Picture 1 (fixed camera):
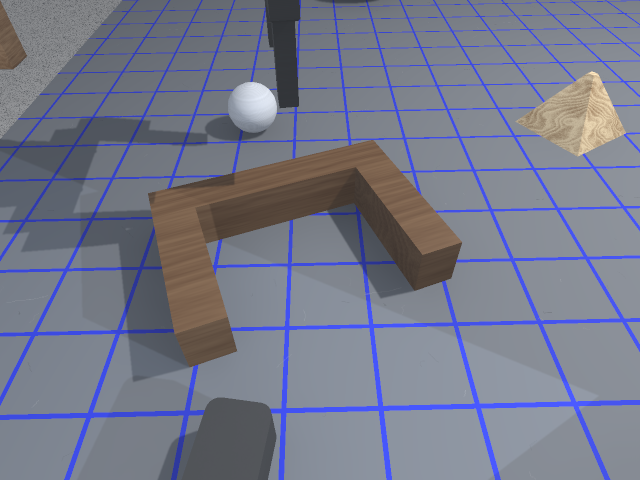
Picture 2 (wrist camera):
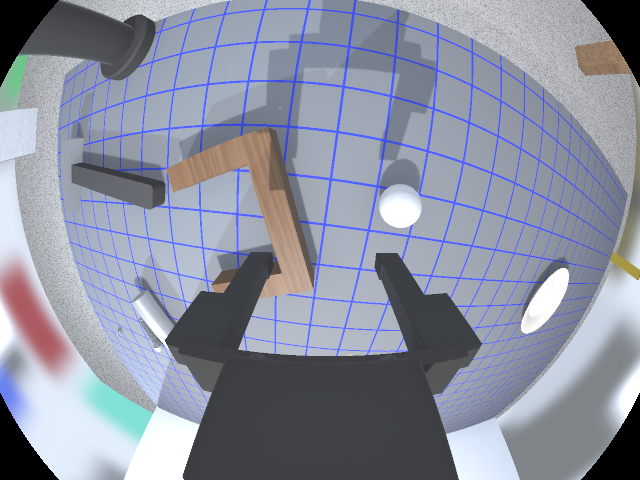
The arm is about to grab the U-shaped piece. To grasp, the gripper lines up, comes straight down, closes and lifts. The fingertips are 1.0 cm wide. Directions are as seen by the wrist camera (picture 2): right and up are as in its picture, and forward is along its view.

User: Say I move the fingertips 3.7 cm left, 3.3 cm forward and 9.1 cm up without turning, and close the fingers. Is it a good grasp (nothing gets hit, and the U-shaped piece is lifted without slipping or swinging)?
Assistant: No.

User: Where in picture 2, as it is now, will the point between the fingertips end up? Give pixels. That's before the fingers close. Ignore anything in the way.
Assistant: (278, 144)

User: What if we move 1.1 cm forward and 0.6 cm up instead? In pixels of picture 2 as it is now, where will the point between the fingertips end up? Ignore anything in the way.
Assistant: (323, 249)

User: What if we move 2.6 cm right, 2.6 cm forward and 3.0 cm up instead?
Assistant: (358, 216)

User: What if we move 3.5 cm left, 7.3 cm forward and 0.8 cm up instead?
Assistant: (286, 244)

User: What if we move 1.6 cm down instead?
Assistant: (324, 285)
